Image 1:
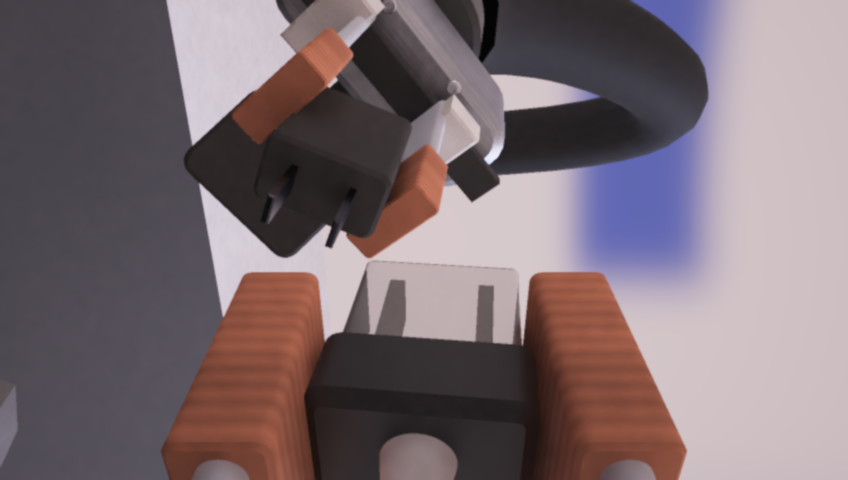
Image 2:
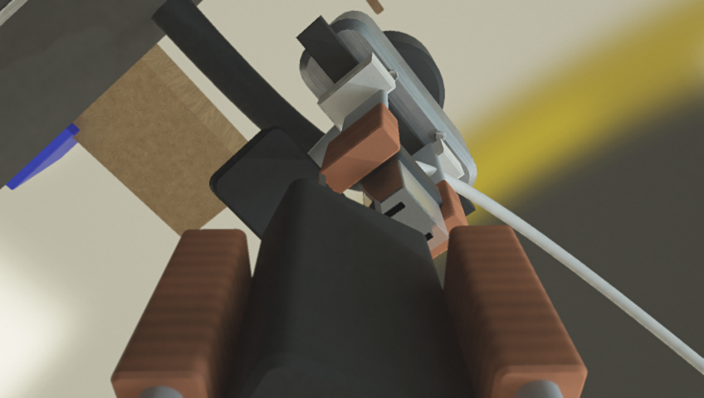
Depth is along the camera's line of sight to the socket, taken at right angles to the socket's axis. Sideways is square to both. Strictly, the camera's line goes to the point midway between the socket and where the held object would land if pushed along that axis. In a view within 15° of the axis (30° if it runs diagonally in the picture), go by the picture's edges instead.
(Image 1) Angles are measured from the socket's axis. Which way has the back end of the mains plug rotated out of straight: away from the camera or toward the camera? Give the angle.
Away from the camera, 3°

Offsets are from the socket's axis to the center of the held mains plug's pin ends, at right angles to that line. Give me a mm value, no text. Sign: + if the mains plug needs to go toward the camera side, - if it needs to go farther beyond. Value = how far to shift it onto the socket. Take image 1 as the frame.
10.6

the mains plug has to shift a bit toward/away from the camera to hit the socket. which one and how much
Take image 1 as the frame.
toward, 10.6 mm

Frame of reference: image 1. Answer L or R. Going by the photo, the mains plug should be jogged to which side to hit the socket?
R

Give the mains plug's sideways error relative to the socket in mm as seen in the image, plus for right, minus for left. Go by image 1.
-26.1 mm
